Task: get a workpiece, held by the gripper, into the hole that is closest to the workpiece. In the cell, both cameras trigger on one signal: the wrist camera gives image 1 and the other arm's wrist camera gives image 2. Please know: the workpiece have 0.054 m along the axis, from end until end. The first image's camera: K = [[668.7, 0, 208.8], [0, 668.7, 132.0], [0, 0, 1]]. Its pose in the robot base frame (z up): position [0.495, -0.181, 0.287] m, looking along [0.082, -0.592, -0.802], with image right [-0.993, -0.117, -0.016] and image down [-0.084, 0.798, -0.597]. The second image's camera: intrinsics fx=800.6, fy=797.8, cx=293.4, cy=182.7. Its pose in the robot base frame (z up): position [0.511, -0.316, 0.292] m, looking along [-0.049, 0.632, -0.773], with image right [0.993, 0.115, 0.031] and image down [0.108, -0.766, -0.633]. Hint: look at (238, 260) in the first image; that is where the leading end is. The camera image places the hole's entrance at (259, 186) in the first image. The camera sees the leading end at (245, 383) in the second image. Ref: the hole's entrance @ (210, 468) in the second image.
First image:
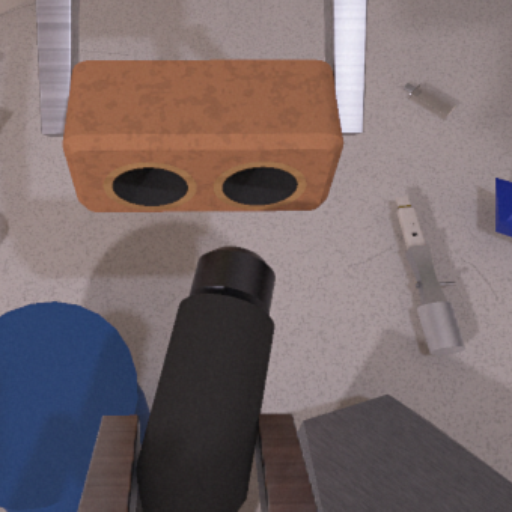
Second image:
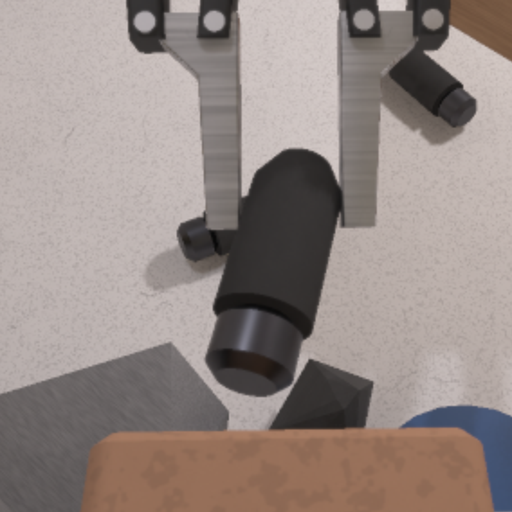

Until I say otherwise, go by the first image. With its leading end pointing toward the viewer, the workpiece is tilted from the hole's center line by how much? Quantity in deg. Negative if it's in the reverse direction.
-5
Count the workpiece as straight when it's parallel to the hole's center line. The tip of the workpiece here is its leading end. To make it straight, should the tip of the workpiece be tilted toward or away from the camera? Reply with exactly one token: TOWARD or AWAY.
TOWARD
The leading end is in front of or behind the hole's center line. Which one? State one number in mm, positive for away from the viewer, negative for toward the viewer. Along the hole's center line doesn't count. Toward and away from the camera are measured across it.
3
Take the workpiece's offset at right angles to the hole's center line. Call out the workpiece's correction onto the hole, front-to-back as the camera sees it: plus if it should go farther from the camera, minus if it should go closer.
-3 mm
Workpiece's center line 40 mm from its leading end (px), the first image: (199, 444)
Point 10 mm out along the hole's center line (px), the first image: (262, 224)
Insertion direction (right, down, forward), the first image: [-0.01, -0.81, 0.58]
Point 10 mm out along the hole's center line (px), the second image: (212, 414)
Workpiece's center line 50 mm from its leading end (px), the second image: (299, 181)
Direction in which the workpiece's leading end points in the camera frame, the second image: [-0.21, 0.78, -0.58]
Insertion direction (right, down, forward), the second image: [0.02, 0.76, -0.65]
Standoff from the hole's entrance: 18 mm
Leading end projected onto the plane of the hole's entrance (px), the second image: (243, 474)
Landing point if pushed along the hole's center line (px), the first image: (235, 193)
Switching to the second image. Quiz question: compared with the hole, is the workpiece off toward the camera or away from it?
Away from it
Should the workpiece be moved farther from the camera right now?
No
